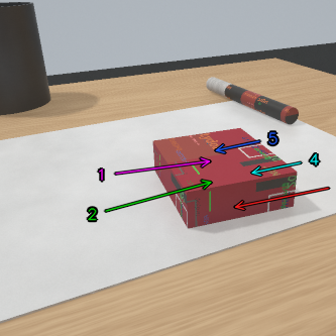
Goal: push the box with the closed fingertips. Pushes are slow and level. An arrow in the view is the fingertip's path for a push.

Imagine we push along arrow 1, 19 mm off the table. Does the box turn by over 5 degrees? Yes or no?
No
